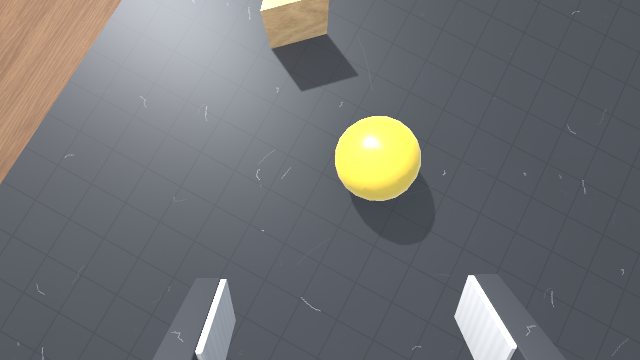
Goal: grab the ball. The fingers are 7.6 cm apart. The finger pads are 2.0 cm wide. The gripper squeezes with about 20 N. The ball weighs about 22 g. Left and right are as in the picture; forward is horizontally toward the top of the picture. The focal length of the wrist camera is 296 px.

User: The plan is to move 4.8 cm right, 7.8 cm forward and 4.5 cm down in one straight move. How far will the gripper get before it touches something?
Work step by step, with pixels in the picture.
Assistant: Path of the gripper's tip: (346, 298) to (430, 114)
Height above the table: 6.3 cm to 1.9 cm
After 7.9 cm, a finger hits the ball at (335, 162).
Answer: About 7.9 cm

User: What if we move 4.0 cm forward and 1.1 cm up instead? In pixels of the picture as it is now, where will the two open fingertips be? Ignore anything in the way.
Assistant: (225, 176) and (471, 174)

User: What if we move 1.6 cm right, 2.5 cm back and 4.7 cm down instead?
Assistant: (291, 323) and (448, 320)
